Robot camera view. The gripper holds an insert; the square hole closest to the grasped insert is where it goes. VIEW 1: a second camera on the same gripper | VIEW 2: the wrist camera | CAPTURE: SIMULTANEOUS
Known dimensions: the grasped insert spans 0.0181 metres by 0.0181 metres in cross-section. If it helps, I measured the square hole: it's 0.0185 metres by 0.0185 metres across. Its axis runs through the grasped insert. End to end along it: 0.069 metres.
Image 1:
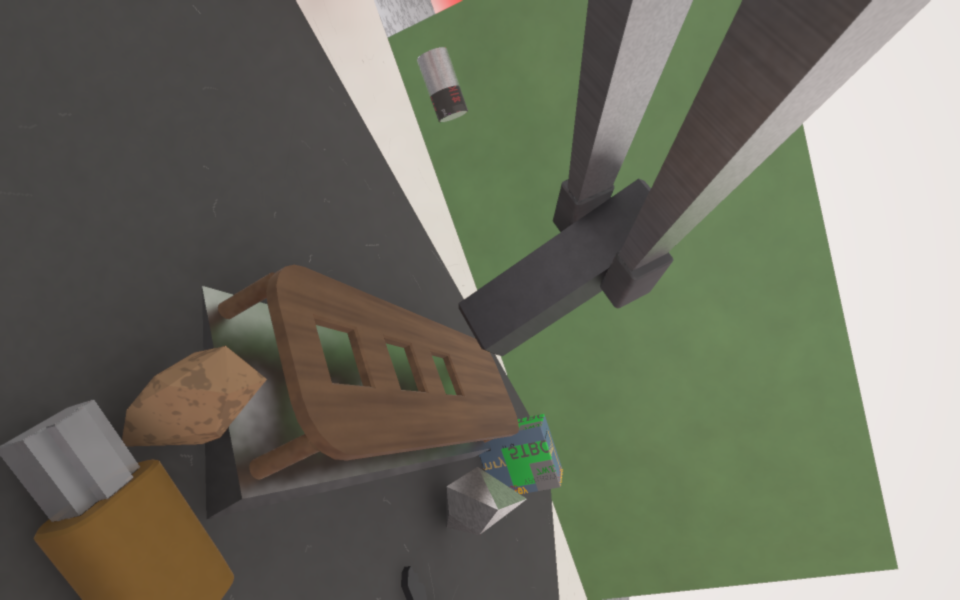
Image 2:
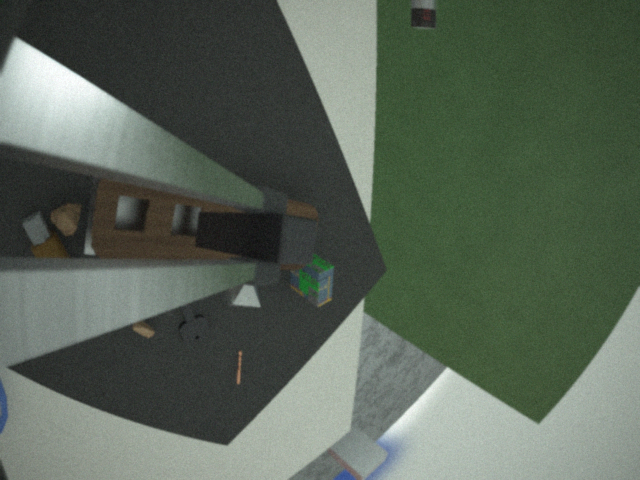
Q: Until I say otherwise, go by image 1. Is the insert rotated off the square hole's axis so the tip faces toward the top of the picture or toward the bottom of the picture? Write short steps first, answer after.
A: Tip at [478, 332]
50 mm back along its center line: [606, 246]
If it were straight, that would be at [617, 262]
The difference has a component of 19.9 px toward the top of the picture
At about 3.19 px/mm, that's 19.9 / 3.19 = 6.2 mm
Its tail end leans asin(6.2 / 50) = 7° that way, so its tip points toward the bottom of the picture
So: down

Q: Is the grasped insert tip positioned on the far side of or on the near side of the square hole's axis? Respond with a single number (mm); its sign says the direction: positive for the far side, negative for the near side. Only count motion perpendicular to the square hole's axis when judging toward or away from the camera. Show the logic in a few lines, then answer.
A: Image 1: tip at [478, 332], square hole at [406, 364]
Image 2: tip at [210, 230], square hole at [187, 221]
Let g be the gap along the axis, d the offset away from image 1's camera, and s the offset downward in image 1
s ≈ 1.1 mm
In image 1 it looks 25.7 mm out along the axis: 0.92 g + 0.4 d = 25.7
In image 2 it looks 13.5 mm out along the axis: 0.43 g + 0.78 d + 0.46 s = 13.5
Solving: g = 27.2 mm, d = 1.7 mm
So: +1.7

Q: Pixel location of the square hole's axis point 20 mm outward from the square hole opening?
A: [456, 339]

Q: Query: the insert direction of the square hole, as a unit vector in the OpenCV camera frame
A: [-0.87, 0.45, 0.21]

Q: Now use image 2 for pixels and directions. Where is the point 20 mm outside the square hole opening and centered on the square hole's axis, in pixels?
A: [201, 227]

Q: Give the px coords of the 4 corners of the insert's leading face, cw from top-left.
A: [199, 214], [224, 218], [221, 246], [196, 244]

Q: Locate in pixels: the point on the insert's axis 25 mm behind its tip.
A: [235, 233]

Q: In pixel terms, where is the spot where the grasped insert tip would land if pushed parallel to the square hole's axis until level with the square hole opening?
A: [190, 222]

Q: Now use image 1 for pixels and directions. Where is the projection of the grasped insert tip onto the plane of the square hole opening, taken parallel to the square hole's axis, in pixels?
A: [409, 366]
